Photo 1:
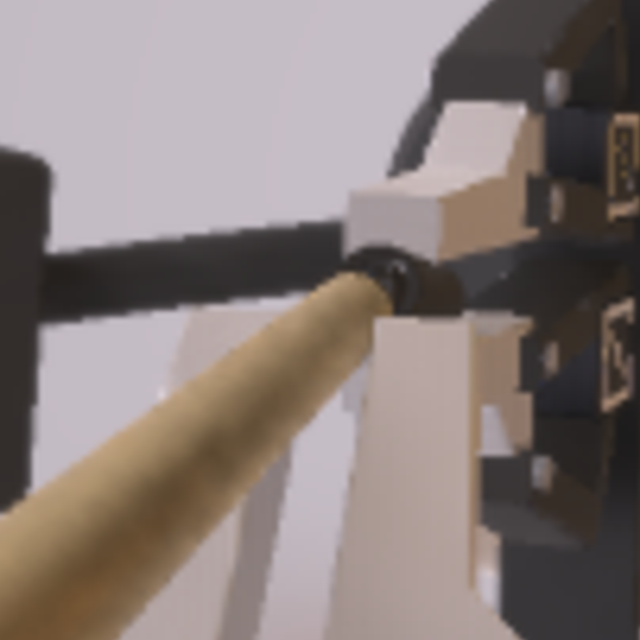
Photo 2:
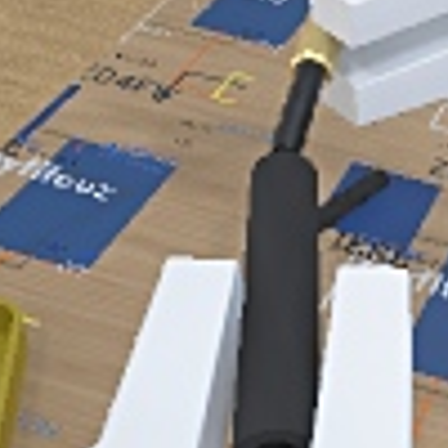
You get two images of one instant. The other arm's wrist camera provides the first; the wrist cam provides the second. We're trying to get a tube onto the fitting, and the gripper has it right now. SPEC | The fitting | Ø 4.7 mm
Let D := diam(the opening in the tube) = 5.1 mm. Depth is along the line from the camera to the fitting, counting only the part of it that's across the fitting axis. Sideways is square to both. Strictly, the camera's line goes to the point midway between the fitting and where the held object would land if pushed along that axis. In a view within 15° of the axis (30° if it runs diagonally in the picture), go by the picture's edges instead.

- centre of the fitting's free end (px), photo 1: (390, 279)
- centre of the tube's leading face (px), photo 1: (378, 285)
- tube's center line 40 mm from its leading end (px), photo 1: (427, 297)
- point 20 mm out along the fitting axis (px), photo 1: (416, 255)
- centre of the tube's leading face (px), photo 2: (284, 176)
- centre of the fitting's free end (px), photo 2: (283, 157)
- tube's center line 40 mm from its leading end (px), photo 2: (277, 415)
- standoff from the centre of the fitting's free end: 0.0071 m
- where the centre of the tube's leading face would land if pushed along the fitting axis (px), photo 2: (294, 144)
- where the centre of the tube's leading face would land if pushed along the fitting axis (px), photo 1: (367, 295)
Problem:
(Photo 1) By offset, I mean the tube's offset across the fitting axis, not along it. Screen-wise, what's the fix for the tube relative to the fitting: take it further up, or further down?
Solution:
Take it further up on the screen.
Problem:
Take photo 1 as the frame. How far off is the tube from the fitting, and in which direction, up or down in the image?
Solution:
1.6 mm down
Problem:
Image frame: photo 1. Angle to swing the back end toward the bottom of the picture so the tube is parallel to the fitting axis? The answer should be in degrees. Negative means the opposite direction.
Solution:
-10
